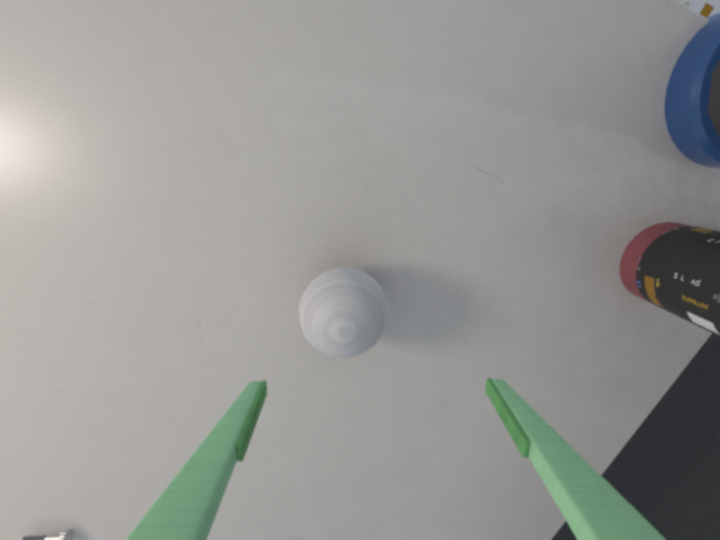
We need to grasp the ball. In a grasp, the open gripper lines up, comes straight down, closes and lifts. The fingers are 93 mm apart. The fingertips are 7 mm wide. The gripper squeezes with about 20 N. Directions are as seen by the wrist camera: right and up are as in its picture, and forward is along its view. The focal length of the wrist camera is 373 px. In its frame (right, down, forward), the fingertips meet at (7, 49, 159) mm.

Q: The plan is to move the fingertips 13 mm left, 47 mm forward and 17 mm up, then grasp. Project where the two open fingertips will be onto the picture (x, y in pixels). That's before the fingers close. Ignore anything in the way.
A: (263, 329) and (432, 328)

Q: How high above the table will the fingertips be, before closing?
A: 47 mm

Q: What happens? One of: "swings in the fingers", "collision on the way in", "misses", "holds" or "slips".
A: slips
